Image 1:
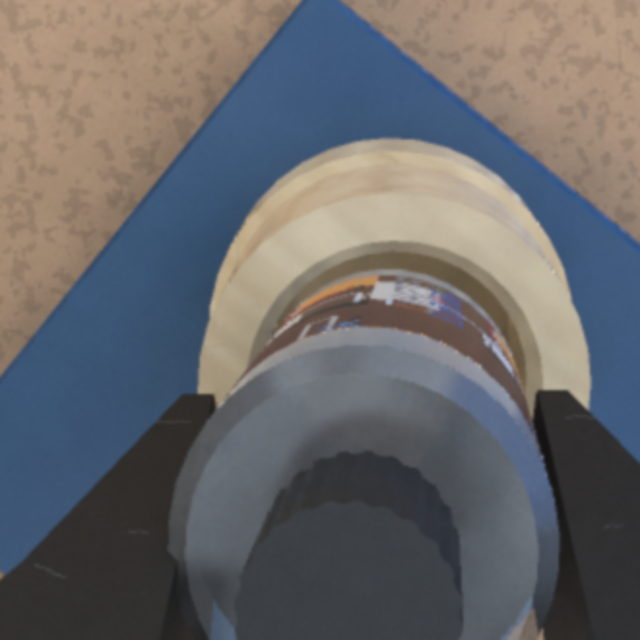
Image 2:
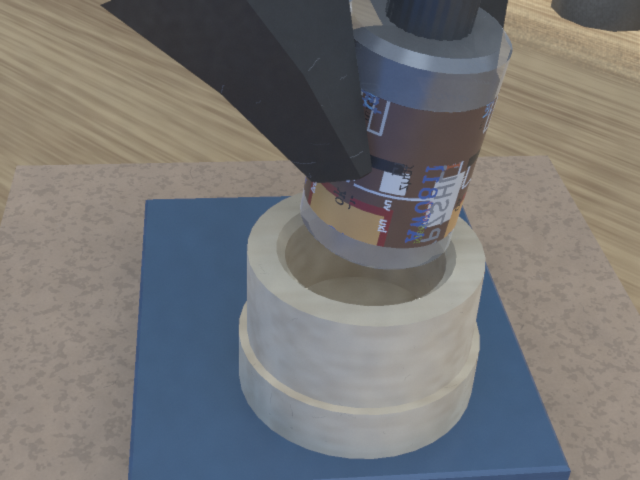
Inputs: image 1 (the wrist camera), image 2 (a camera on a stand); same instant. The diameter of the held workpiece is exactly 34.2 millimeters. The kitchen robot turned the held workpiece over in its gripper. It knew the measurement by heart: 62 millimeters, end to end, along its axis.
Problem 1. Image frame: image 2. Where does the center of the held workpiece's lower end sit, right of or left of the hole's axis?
right

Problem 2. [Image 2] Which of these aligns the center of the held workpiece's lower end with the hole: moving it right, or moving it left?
left

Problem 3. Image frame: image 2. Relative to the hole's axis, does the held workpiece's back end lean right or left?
right

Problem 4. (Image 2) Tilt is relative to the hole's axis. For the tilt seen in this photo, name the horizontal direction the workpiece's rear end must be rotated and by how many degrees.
Left, 8°

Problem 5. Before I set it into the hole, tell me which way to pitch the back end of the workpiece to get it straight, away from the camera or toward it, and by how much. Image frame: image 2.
Away from the camera by 2°

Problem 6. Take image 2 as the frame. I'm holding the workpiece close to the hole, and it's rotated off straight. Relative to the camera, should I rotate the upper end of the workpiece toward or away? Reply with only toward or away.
away
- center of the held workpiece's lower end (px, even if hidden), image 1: (389,397)
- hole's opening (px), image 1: (394,386)
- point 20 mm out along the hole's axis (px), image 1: (398,449)
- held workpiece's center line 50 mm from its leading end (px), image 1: (360,550)
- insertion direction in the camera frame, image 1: [-0.02, -0.09, 1.00]
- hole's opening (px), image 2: (366,248)
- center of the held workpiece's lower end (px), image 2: (374,225)
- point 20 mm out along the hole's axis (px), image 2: (372,173)
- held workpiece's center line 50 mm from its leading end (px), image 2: (428,20)
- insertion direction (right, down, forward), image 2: [-0.04, 0.81, 0.58]
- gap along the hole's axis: 6.5 mm
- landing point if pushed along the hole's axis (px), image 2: (371,248)
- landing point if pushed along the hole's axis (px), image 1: (388,379)

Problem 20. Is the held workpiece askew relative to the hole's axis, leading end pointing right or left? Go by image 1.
right

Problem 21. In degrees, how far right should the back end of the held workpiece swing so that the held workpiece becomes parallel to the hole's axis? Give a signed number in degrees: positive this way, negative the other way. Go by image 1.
+3
